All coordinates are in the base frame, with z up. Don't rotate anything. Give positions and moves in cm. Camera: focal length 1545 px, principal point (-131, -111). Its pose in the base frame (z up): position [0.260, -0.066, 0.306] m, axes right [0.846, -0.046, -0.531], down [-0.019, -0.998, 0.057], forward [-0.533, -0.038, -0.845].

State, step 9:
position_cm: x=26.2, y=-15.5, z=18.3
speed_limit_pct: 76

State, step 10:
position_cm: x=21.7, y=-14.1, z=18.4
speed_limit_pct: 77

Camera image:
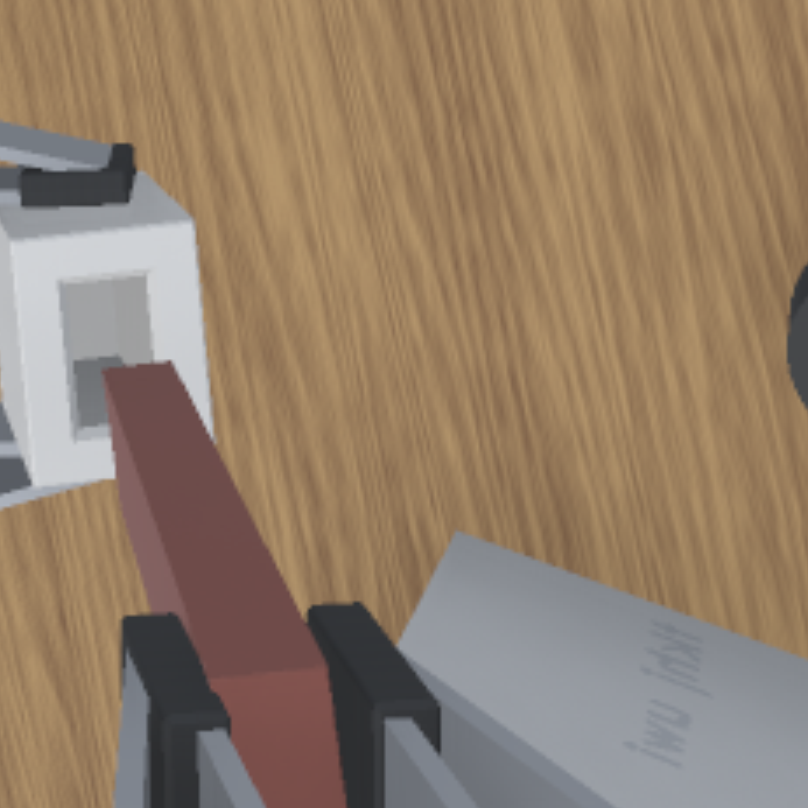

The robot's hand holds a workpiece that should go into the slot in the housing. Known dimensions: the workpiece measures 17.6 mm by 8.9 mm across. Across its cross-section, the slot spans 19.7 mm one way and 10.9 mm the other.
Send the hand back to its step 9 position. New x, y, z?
x=26.2, y=-15.5, z=18.3
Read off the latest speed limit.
77%
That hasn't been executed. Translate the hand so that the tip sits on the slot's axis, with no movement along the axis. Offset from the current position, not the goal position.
x=-0.1, y=0.6, z=0.1
